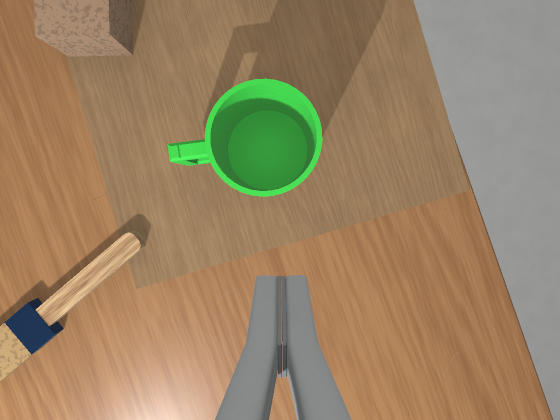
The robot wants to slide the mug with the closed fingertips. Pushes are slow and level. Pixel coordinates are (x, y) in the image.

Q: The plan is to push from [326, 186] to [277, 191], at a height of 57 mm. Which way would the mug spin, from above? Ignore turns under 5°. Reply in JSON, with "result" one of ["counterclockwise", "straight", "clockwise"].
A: {"result": "clockwise"}
